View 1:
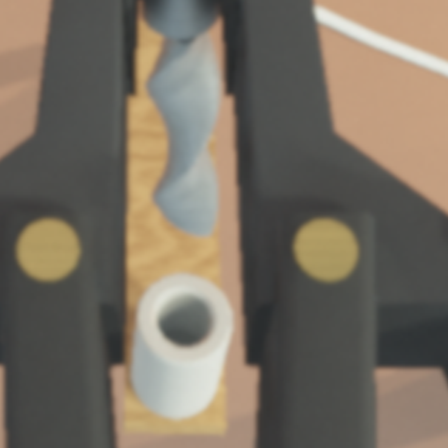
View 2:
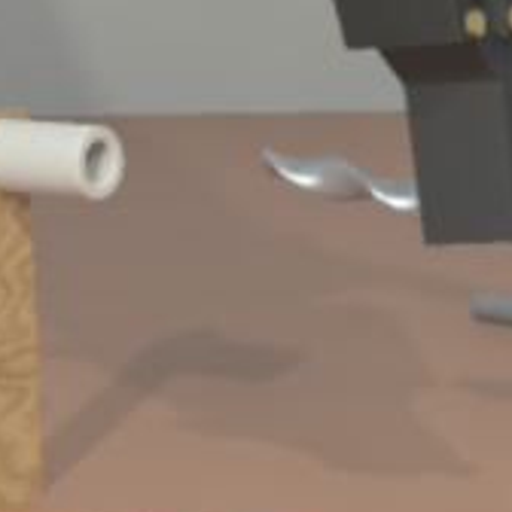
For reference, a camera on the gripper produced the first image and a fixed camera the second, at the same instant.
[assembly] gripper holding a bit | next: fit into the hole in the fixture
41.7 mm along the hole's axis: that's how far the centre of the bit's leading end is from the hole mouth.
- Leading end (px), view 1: (184, 217)
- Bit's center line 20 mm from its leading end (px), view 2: (356, 183)
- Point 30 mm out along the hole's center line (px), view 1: (197, 237)
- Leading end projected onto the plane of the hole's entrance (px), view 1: (168, 332)
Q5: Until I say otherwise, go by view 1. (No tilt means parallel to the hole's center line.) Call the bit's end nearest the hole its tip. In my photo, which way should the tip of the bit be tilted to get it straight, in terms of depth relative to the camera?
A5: Away from the camera
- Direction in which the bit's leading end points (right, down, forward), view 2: [-0.89, -0.24, 0.38]
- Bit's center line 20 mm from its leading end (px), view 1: (183, 121)
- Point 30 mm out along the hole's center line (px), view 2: (216, 173)
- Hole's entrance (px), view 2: (100, 163)
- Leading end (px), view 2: (270, 163)
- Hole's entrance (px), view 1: (184, 317)
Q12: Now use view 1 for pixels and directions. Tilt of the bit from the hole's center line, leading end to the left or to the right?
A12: Right
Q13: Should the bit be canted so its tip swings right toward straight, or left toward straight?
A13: Left
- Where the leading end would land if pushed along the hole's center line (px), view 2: (108, 149)
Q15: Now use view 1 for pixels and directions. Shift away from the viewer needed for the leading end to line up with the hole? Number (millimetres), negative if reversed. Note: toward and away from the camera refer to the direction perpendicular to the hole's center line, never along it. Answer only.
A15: 3.0
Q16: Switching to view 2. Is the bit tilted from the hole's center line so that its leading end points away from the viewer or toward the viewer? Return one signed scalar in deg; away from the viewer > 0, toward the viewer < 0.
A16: -5
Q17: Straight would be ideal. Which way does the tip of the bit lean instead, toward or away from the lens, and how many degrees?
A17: Toward the lens, 5°
